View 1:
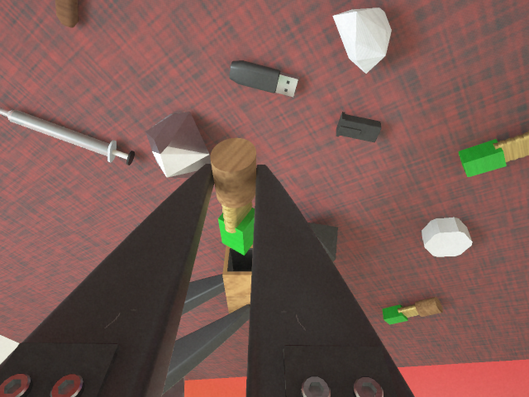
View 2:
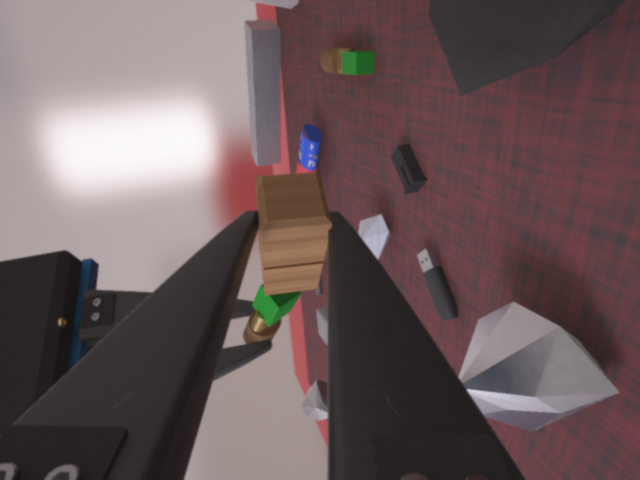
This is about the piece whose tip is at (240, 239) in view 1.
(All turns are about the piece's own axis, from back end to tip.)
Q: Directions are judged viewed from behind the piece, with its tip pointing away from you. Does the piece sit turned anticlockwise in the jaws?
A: no
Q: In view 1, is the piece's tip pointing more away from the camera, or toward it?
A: away
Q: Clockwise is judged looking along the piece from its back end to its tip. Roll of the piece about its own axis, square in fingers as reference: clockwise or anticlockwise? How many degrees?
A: 31 deg clockwise
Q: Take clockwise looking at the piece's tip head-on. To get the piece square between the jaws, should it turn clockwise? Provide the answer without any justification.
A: yes
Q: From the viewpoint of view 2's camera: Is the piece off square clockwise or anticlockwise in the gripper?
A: anticlockwise
